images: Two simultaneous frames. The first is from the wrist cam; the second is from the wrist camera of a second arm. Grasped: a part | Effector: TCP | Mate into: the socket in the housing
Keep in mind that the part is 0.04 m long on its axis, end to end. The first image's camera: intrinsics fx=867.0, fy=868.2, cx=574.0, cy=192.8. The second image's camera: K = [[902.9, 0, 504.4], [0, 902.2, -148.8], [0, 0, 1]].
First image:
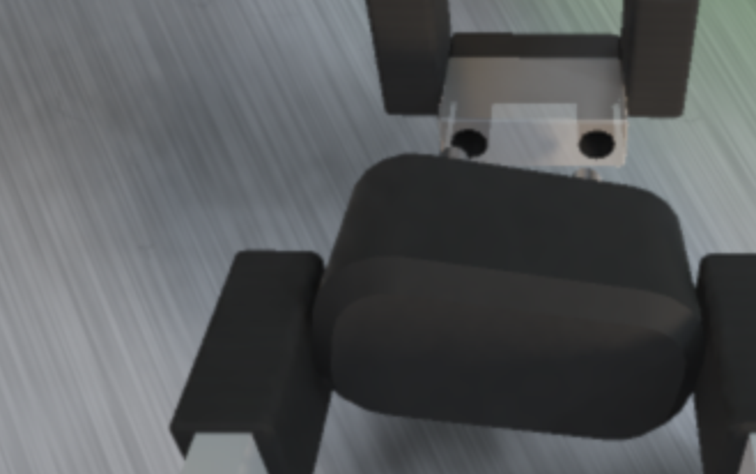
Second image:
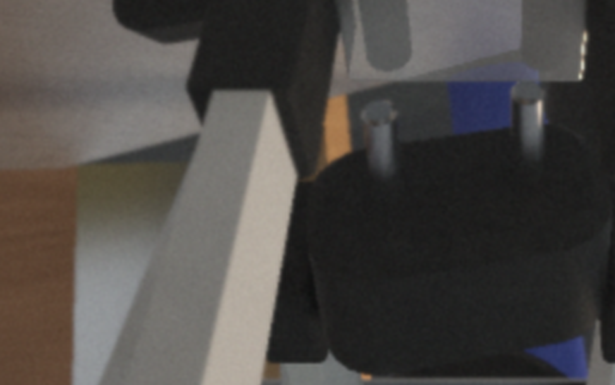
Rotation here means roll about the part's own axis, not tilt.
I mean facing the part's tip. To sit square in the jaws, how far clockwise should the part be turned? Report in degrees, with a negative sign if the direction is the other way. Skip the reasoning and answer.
10
